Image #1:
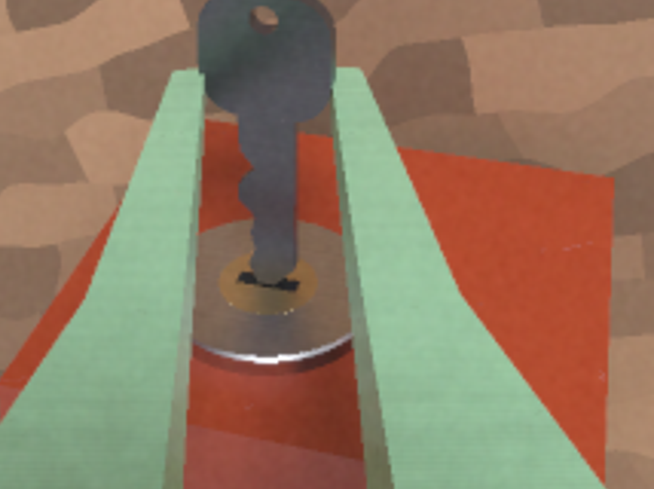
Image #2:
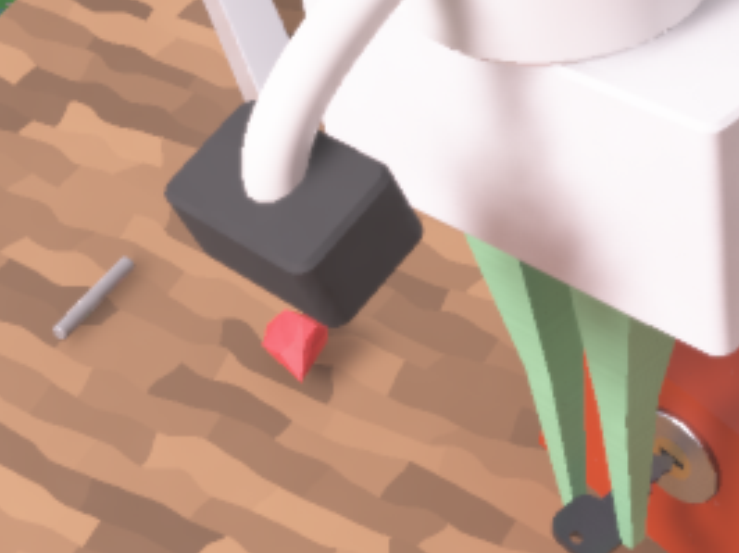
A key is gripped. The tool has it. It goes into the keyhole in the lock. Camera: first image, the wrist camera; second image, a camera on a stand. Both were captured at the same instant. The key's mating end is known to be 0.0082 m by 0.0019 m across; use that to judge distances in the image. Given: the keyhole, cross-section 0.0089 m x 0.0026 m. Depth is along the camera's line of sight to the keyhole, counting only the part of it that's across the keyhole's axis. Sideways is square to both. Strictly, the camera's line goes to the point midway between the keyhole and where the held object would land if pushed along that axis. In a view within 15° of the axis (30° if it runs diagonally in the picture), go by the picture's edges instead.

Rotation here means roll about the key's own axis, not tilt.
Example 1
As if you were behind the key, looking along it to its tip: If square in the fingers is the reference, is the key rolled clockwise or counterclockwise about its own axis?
Clockwise
